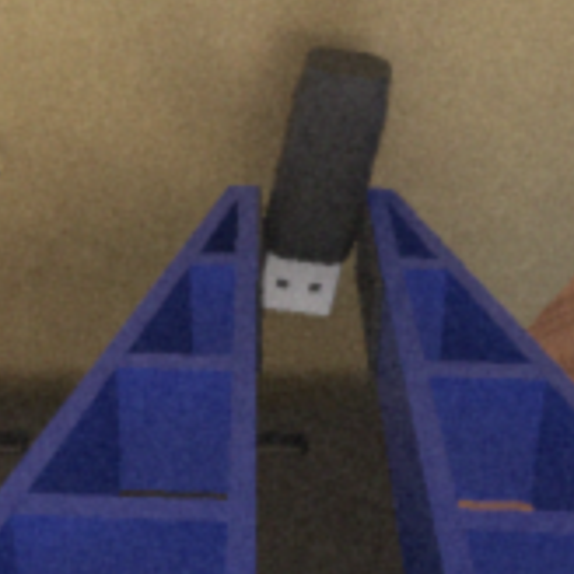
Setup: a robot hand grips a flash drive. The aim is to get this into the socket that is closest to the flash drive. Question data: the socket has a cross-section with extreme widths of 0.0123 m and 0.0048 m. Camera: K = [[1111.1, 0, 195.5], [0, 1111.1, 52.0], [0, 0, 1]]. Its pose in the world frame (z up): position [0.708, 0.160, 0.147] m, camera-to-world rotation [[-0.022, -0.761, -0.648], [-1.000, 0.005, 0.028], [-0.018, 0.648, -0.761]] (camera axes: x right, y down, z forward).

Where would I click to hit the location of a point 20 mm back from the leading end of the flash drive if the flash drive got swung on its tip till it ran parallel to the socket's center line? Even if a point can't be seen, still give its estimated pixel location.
(296, 222)

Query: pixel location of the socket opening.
(274, 443)

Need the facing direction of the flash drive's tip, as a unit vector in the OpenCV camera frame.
[-0.13, 0.86, 0.50]

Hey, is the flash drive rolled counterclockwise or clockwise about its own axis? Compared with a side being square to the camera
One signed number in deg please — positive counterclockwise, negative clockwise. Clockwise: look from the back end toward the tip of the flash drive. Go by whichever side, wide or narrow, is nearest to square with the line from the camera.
11

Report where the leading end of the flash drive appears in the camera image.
(291, 302)

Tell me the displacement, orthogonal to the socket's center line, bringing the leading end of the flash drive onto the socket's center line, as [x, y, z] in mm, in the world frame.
[0.0, 1.8, 0.3]

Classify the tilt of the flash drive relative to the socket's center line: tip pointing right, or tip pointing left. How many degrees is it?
8 degrees left

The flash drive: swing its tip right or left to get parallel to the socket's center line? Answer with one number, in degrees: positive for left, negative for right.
-8

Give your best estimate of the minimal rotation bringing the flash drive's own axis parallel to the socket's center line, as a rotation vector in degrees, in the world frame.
[0, -10, 9]

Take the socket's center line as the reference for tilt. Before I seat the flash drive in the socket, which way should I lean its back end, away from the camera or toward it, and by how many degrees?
Toward the camera, by 11 degrees.

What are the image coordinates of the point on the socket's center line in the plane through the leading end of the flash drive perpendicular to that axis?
(281, 303)

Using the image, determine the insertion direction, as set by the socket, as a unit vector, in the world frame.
[-1.00, 0.00, 0.00]

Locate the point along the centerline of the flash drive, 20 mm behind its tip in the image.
(314, 207)

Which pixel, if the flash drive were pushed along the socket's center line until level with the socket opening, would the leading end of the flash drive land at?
(284, 442)

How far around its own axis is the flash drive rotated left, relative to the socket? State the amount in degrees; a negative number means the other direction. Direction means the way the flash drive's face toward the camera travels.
2
